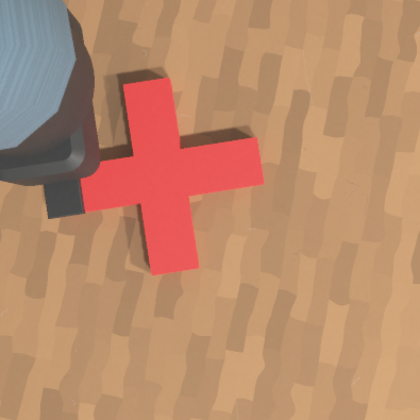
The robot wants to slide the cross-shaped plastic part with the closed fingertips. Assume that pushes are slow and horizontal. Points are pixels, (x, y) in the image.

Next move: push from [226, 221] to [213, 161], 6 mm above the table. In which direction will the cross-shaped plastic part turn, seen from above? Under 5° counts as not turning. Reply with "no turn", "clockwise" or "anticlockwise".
anticlockwise
